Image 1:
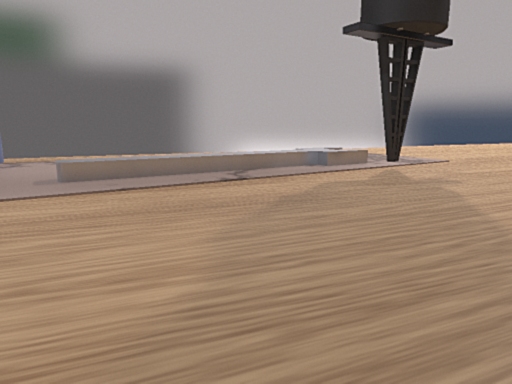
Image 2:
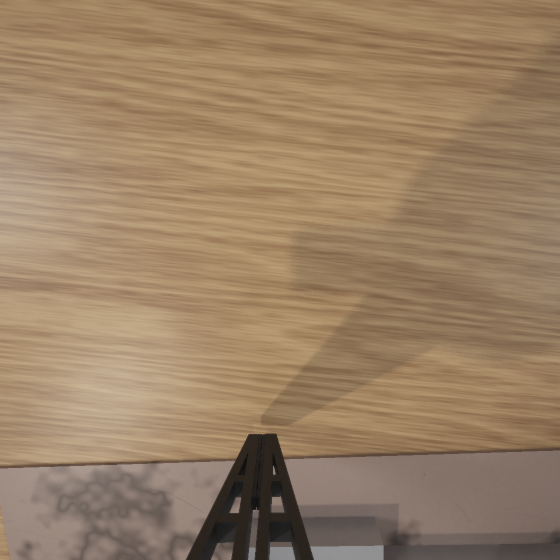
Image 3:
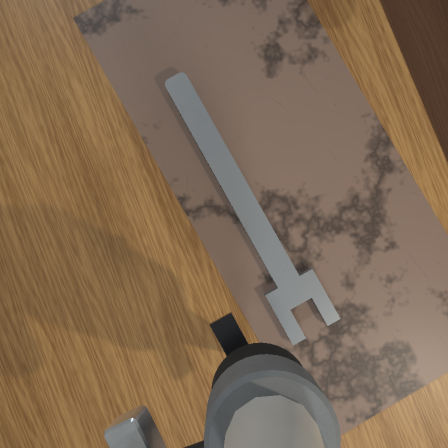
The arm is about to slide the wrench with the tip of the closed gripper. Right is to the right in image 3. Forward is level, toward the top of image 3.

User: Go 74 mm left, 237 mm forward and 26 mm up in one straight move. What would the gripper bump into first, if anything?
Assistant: Nothing
